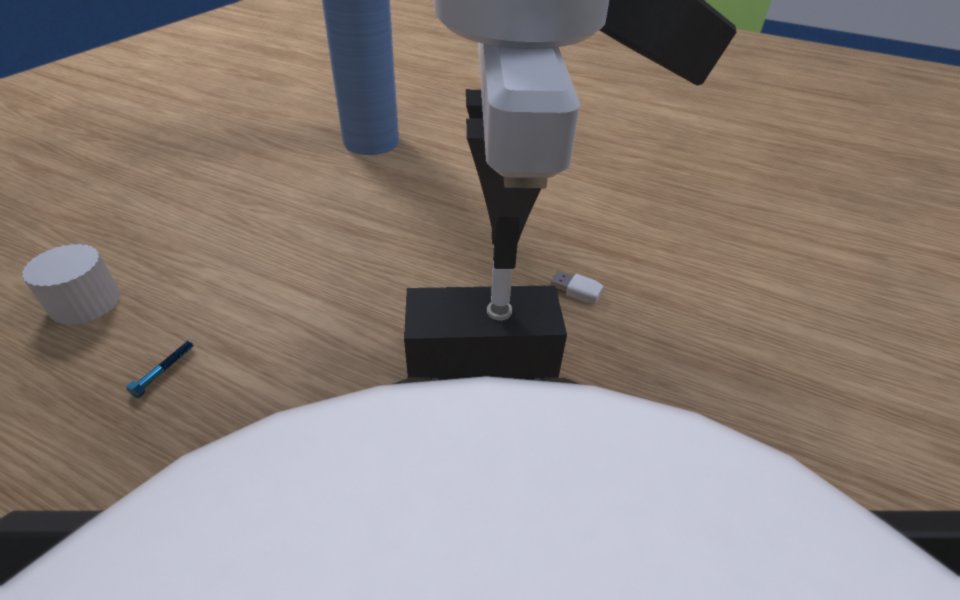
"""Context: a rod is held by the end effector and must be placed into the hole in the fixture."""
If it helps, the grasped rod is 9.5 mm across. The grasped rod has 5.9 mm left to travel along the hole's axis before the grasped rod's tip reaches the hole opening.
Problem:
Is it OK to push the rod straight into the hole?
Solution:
Yes. It's lined up and straight, so slide it straight in.
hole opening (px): (499, 308)
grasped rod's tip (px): (500, 299)
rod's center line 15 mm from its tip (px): (502, 277)
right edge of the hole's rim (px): (509, 308)
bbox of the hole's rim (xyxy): [490, 301, 509, 314]
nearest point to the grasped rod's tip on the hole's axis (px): (500, 299)
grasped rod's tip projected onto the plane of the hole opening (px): (499, 308)
